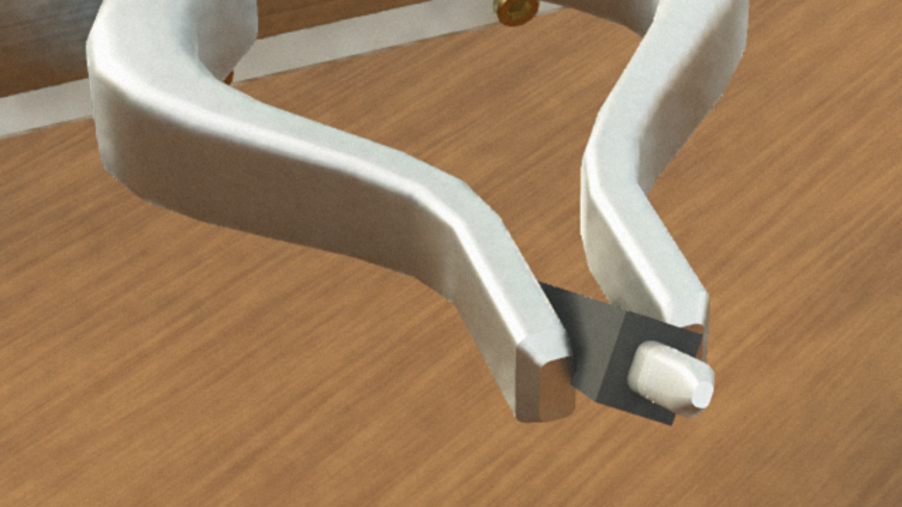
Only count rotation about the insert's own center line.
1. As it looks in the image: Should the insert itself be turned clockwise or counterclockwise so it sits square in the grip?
counterclockwise
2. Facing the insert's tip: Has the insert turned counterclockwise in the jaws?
no
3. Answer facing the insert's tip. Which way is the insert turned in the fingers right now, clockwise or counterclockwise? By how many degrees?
clockwise, 30.8 deg
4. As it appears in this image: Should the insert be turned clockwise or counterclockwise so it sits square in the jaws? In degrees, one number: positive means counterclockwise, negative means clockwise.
30.8
